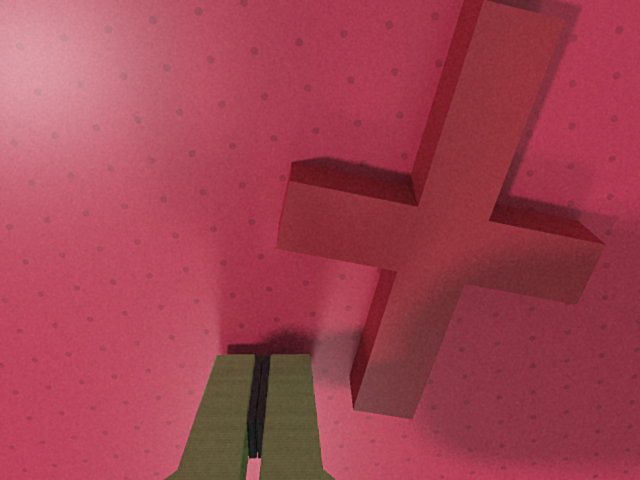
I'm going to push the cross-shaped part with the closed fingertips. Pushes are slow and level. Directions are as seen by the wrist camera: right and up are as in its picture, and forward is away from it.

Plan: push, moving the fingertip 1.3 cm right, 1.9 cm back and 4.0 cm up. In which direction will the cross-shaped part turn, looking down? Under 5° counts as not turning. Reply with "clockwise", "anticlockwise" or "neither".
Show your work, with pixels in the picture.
The push goes from [263, 371] to [320, 194].
In the picture, it goes mostly up.
The center of mass is at [435, 233]. Projected to the push's height, it's at [433, 229].
The push's line passes left of the center of mass.
Pushing up, left of the center of mass, turns it clockwise.
Answer: clockwise
